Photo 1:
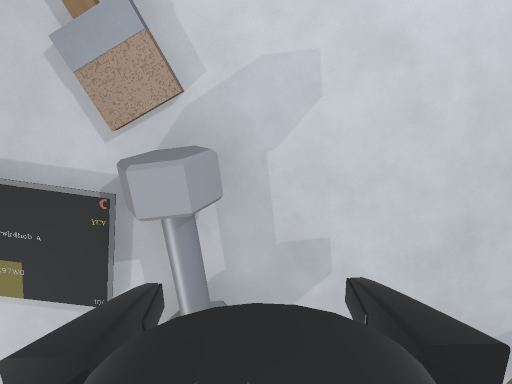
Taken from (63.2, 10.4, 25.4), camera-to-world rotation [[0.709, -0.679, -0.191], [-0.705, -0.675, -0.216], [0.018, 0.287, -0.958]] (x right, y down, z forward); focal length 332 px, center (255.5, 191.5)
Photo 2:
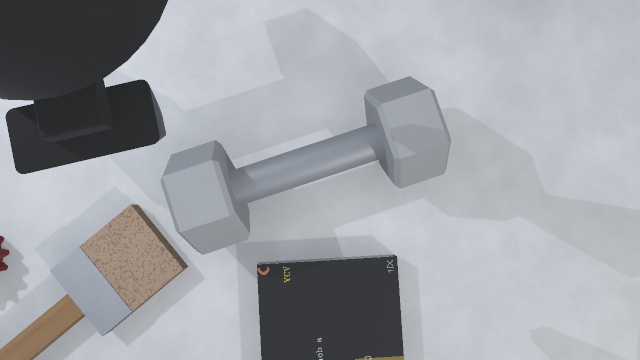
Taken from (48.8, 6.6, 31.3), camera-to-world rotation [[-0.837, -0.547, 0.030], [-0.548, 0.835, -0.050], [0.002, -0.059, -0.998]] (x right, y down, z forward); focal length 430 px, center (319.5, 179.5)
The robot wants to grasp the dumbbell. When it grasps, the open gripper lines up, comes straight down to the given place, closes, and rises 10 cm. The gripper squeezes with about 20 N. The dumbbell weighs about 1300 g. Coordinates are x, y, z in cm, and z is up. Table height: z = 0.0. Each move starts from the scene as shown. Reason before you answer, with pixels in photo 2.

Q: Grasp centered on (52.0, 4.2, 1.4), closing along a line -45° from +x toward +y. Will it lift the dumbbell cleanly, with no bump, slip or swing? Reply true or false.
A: Open fingertips: (290, 106) and (310, 198)
Their height above the table: 1.4 cm
Way in: clear.
The fingers overlap it by 2.8 cm from their tips.
Width at the pads: 2.4 cm
Once gripped, the pads press on it head-on.
Weight: about 1300 g
Center of mass: (307, 164), 0.3 cm horizontally from the middle of where it's gripped
The pads can hold that.
Answer: true

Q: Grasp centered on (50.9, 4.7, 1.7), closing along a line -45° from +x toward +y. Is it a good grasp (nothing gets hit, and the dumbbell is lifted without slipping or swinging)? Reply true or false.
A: Open fingertips: (298, 118) and (318, 211)
Their height above the table: 1.7 cm
Way in: clear.
The fingers overlap it by 2.5 cm from their tips.
Width at the pads: 2.4 cm
Once gripped, the pads press on it about 5° from head-on.
Weight: about 1300 g
Center of mass: (307, 164), 0.1 cm horizontally from the middle of where it's gripped
The pads can hold that.
Answer: true
